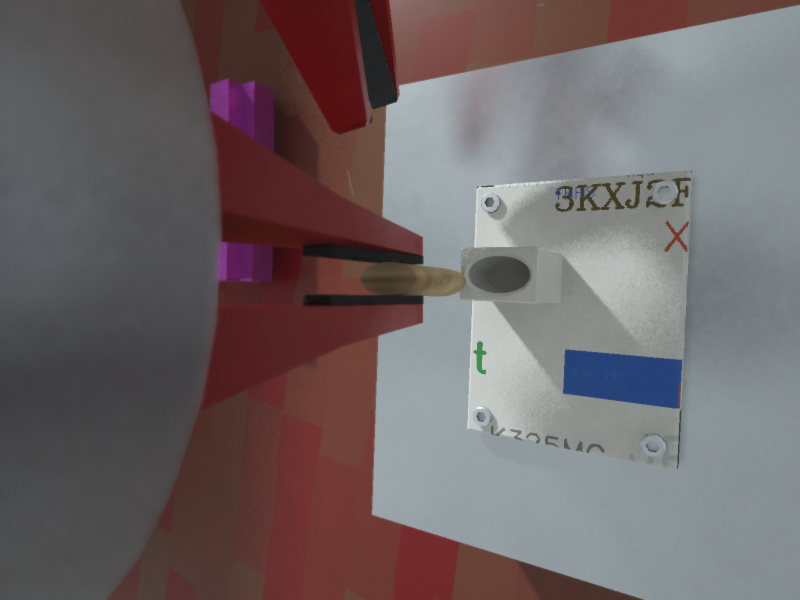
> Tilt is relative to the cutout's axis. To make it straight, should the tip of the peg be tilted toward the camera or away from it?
The tip should be tilted 2° toward the camera.
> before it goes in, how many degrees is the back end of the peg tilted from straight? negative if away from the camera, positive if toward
+2°
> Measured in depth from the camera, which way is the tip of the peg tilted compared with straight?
Away from the camera
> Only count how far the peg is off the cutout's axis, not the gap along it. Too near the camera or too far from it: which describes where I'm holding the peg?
Too far from it.
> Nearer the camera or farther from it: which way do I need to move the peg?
Nearer the camera.
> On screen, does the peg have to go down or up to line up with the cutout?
Up
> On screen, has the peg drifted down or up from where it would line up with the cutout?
Down
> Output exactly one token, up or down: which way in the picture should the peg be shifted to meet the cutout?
up
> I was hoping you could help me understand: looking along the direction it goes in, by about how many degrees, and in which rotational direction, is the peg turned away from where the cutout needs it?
2° counterclockwise
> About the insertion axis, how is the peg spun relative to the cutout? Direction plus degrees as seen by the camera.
CCW 2°
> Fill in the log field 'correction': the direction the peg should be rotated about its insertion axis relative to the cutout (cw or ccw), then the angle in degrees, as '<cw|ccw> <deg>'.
cw 2
